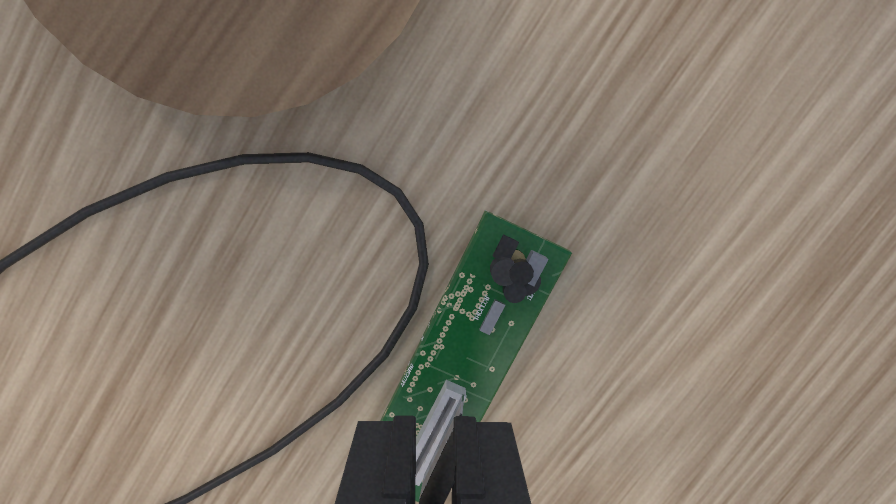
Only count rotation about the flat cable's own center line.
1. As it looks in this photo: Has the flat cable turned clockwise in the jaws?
Yes
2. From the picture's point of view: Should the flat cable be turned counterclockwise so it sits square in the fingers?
Yes
